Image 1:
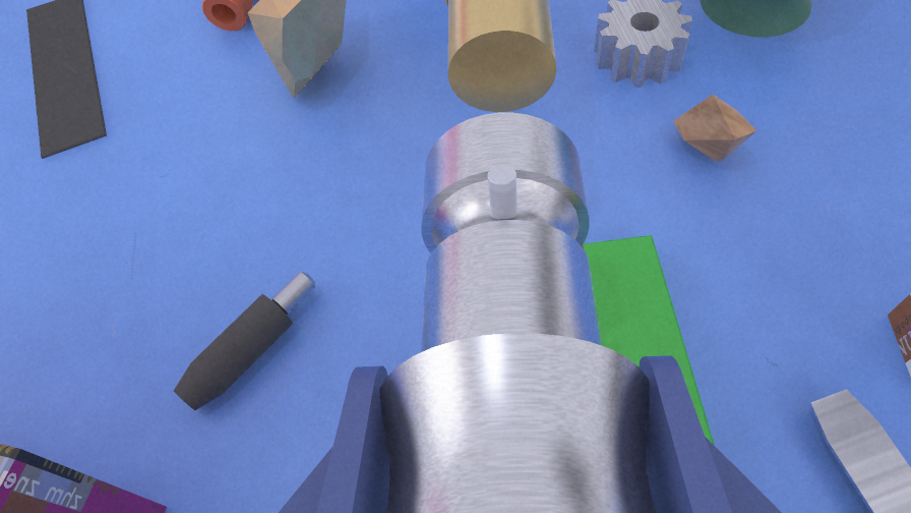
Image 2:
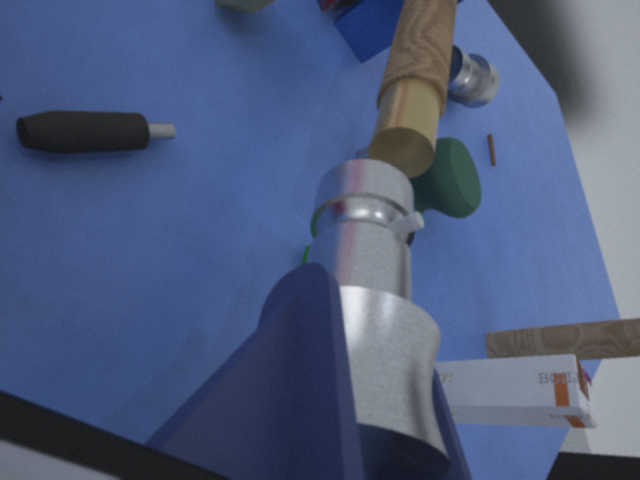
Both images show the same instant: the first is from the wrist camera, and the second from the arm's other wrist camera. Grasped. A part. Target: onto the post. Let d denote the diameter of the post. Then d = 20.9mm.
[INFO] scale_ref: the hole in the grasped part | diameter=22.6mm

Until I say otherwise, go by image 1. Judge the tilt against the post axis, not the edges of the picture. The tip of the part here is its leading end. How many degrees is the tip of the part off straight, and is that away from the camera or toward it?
9°, away from the camera
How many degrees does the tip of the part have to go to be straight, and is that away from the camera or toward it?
9°, toward the camera
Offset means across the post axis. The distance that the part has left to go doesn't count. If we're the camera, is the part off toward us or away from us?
away from us
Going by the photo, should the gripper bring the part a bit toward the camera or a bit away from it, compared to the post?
A bit toward the camera, 10.0 mm.
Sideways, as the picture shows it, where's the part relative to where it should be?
Too far left
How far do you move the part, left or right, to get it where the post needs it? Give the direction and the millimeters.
1.0 mm right
